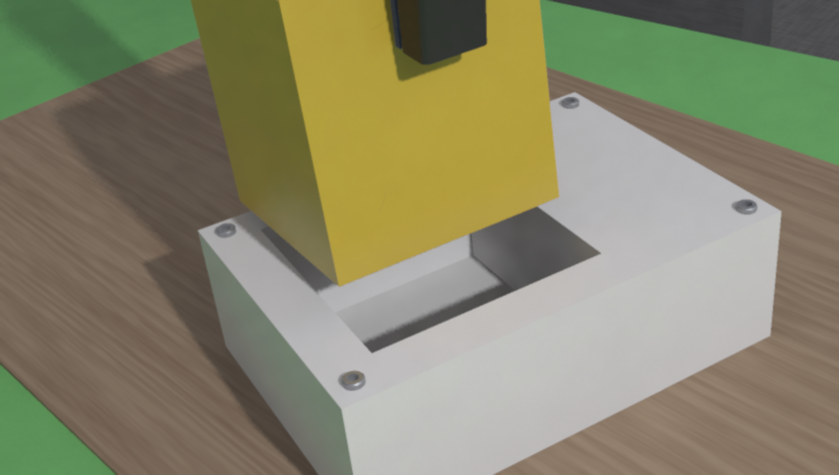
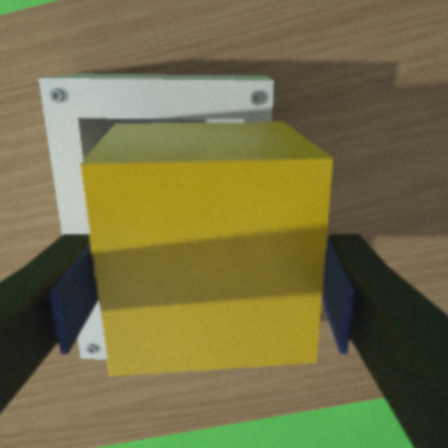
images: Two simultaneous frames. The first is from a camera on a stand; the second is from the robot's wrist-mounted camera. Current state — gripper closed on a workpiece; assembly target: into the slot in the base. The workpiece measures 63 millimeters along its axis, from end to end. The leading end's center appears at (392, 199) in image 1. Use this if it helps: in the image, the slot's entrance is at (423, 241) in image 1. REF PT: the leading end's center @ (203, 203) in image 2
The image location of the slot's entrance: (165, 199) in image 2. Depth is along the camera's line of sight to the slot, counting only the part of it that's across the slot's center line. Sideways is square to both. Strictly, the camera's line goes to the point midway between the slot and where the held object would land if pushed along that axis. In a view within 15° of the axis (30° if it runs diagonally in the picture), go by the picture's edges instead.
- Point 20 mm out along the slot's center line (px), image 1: (415, 167)
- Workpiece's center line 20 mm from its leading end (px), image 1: (379, 123)
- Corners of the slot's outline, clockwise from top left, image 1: (260, 229), (464, 153), (601, 253), (371, 353)
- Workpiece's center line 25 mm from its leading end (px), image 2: (206, 226)
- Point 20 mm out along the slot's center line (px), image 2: (157, 216)
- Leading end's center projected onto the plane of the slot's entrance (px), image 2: (203, 200)
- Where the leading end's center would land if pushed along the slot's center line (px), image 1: (394, 214)
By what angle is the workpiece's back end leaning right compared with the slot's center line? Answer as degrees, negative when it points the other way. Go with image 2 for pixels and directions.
5.9
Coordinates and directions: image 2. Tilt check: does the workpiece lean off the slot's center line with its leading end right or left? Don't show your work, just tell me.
Left
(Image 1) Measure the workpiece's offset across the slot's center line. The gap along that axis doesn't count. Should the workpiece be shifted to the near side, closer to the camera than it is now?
Yes
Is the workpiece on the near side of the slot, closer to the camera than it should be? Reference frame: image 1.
No
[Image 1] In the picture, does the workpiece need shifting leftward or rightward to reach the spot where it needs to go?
It needs shifting rightward.
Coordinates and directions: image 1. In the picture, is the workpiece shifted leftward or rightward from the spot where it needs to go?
It's shifted leftward.
